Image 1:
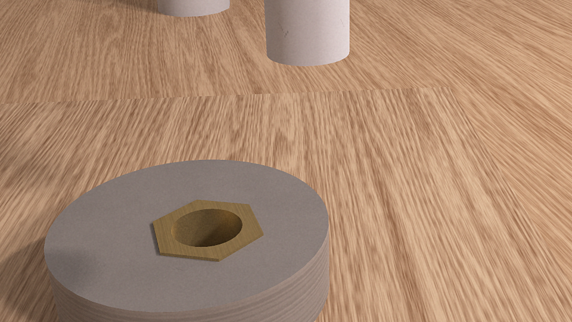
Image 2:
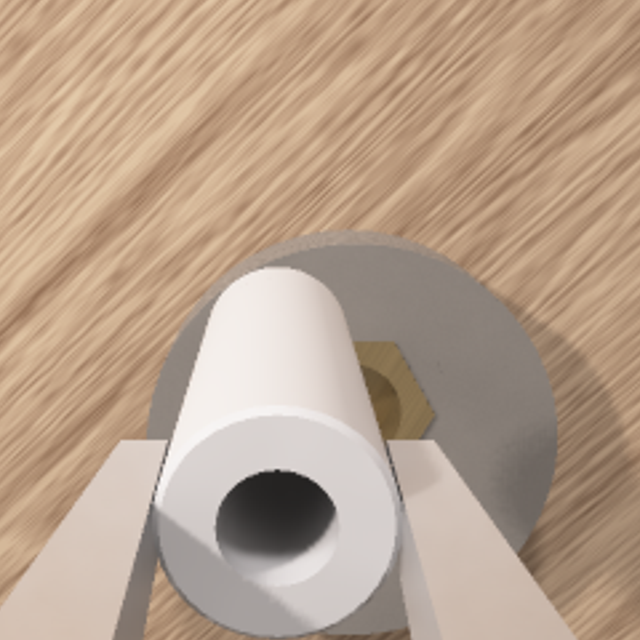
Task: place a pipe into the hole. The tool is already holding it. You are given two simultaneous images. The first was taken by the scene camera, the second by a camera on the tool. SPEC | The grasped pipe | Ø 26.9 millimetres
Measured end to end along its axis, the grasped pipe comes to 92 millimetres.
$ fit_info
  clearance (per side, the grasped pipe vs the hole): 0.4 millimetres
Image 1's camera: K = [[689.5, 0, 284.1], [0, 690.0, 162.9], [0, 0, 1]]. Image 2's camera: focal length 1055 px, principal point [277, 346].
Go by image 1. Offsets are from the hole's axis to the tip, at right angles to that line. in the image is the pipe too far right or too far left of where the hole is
too far right

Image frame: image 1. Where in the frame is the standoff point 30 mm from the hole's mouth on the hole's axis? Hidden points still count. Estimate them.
[199, 157]

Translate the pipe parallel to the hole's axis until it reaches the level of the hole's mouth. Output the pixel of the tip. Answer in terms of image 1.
[312, 240]

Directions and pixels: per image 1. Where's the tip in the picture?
[307, 52]

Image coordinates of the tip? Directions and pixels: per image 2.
[277, 336]

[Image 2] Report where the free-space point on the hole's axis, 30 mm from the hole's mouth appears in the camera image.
[357, 450]

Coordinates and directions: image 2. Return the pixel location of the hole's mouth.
[349, 414]

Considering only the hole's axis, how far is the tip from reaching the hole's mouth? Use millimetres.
73 mm

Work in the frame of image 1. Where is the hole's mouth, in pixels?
[206, 227]

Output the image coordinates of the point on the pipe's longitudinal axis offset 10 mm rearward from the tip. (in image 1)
[307, 22]

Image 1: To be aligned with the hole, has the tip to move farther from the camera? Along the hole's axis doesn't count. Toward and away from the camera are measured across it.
yes

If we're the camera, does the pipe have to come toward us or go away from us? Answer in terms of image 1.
away from us

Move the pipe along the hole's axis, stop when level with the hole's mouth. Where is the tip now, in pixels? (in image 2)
[277, 274]
